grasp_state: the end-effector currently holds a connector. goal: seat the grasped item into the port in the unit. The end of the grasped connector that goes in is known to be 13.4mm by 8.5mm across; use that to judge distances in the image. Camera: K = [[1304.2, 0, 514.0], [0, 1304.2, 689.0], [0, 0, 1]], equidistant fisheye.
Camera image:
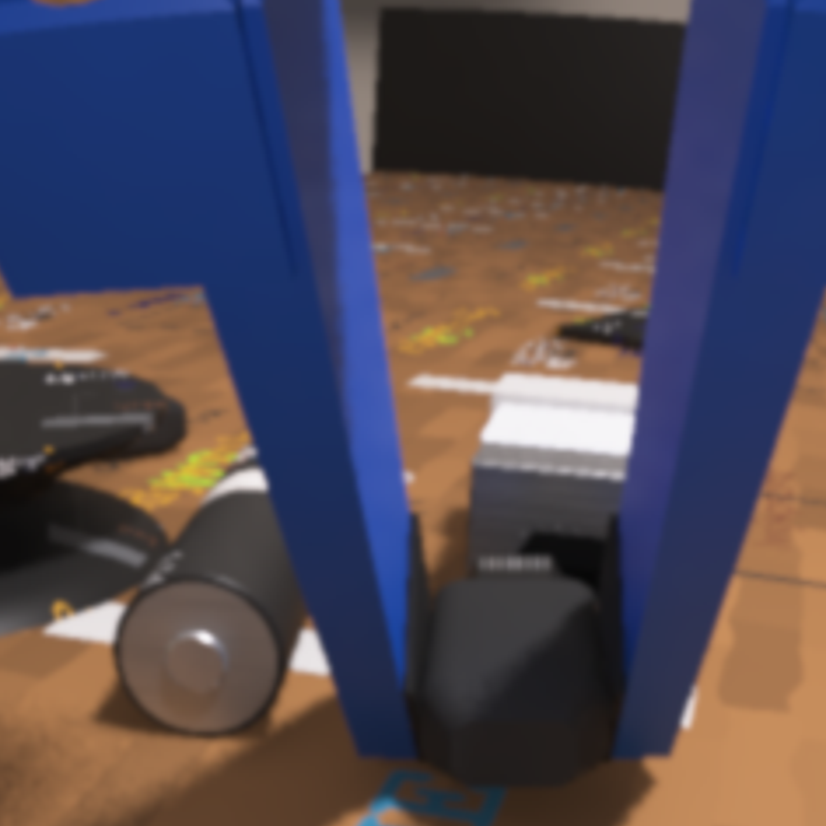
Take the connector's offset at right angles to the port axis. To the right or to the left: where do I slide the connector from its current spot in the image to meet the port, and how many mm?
To the right, 6 mm
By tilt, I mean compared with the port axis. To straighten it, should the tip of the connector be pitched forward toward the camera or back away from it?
The tip should be pitched back away from the camera.
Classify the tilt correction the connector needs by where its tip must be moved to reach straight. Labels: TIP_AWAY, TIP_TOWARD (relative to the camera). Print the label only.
TIP_AWAY
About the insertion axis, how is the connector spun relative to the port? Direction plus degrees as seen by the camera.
CCW 4°
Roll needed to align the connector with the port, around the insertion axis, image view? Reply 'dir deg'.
cw 4
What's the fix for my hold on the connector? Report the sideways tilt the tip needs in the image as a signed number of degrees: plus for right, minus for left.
8°
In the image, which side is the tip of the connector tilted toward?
Left
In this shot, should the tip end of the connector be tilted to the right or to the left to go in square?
It should be tilted to the right.
